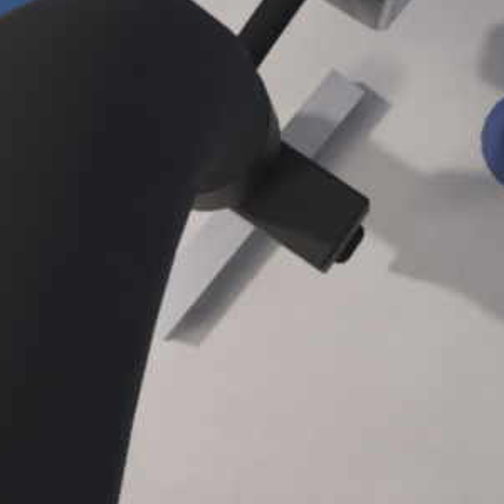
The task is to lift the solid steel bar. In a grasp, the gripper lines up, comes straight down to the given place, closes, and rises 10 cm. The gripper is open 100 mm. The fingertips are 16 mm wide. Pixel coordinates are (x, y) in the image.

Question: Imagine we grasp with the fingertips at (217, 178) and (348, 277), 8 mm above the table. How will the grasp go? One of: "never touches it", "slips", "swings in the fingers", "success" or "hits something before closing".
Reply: success
